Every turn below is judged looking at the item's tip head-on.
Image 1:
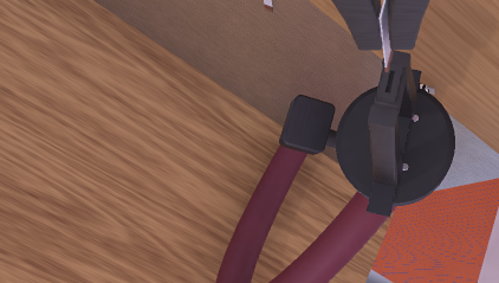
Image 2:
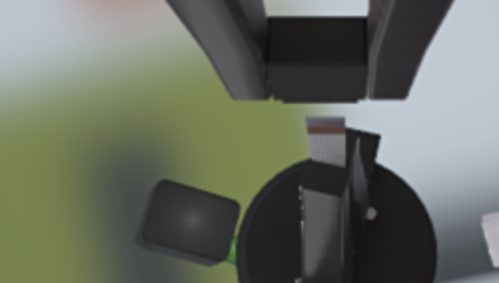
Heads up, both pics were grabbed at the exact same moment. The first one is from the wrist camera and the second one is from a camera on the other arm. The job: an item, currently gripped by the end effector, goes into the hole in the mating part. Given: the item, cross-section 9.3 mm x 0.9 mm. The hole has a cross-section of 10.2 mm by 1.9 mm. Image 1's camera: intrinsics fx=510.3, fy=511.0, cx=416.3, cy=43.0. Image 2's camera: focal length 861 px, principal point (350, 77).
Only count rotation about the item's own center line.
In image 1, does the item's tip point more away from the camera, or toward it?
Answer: Away
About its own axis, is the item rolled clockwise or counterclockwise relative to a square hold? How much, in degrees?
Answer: Counterclockwise, 13 degrees
